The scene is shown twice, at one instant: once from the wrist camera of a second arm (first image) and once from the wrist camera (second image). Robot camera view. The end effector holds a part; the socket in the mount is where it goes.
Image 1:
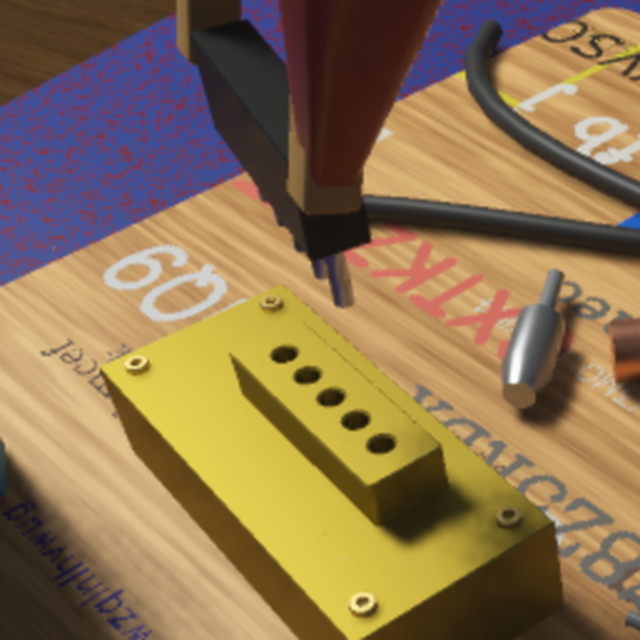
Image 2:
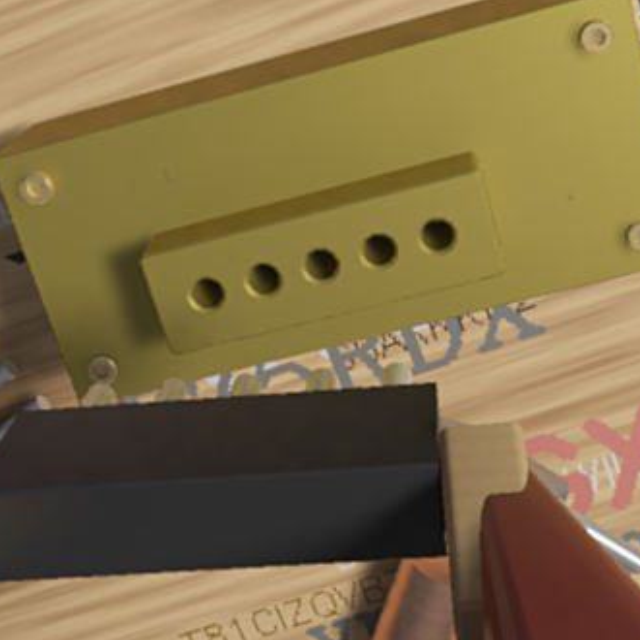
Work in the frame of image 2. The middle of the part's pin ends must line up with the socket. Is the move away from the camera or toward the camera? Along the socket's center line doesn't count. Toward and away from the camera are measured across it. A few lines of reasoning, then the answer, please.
Image 2: leading end at (247, 386), socket at (320, 266)
Image 1: leading end at (305, 247), socket at (331, 397)
Let g be the gap along the axis, d the offset away from image 2's camera, and s the offset to the right in image 2
s ≈ -5.0 mm
In image 2 it looks 14.1 mm out along the axis: 0.35 g + 0.94 d + 0.04 s = 14.1
In image 1 it looks 23.2 mm out along the axis: 0.77 g - 0.08 d + 0.63 s = 23.2
Solving: g = 34.5 mm, d = 2.4 mm
=> toward
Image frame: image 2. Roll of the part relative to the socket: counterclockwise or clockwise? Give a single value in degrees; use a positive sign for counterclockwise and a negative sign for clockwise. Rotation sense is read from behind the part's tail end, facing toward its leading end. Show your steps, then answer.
Across its leading end, its midline runs from (88, 397) to (411, 374)
Matched to the socket, that would run from (95, 422) to (406, 348)
So it's rolled about 10° clockwise
=> -10
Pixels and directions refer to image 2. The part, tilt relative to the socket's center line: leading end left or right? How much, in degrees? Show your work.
Leading end at (247, 386)
20 mm back along its center line: (217, 482)
If it were straight, that would be at (220, 481)
The difference has a component of 2.3 px left
At about 10.97 px/mm, that's 2.3 / 10.97 = 0.2 mm
Its tail end leans asin(0.2 / 20) = 1° that way, so its leading end points right
=> right, 1 degree
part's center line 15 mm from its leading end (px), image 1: (284, 161)
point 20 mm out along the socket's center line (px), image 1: (307, 304)
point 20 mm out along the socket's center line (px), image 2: (308, 324)
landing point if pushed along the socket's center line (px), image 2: (280, 274)
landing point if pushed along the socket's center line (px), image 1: (347, 413)
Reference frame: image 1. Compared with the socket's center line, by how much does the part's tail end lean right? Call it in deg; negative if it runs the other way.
0
